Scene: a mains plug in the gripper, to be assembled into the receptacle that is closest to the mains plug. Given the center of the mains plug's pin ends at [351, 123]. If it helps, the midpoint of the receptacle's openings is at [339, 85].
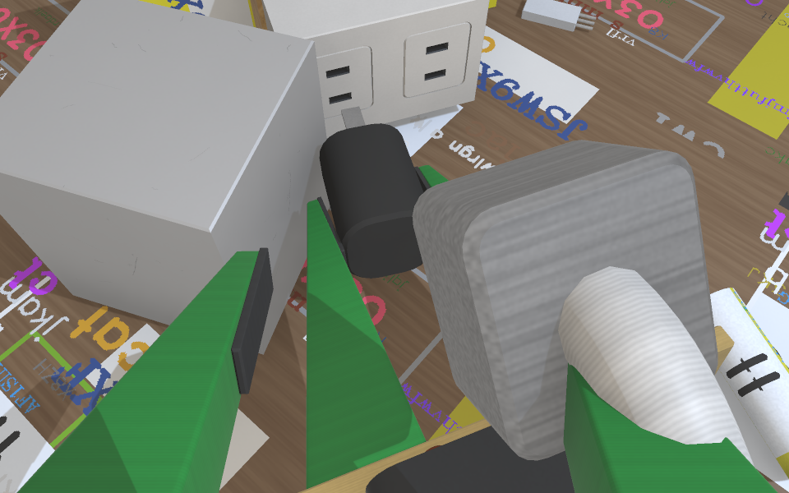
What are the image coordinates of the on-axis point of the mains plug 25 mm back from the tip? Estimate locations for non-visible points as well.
[367, 173]
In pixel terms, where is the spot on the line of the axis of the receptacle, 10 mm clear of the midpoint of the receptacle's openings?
[347, 105]
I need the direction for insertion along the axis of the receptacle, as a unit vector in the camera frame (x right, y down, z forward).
[-0.32, -0.81, 0.48]
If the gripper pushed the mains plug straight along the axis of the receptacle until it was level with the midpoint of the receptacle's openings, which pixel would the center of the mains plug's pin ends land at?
[339, 93]
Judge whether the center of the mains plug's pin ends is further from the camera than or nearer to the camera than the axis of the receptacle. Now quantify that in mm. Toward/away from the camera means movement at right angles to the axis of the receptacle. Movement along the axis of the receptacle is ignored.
4.0 mm further
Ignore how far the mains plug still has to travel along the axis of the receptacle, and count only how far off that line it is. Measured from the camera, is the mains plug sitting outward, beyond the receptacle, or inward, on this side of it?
Outward
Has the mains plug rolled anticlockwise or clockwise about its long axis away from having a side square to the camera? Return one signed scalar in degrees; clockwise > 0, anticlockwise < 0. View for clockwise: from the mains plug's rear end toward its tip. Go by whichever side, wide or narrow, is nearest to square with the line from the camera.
8
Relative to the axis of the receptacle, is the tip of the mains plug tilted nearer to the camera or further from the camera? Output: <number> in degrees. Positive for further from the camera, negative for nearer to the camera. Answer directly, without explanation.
9
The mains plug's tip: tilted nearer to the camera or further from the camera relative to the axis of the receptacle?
further
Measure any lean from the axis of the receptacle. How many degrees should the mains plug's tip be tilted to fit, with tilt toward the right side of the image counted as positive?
-3°
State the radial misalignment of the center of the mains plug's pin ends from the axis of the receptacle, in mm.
4.1
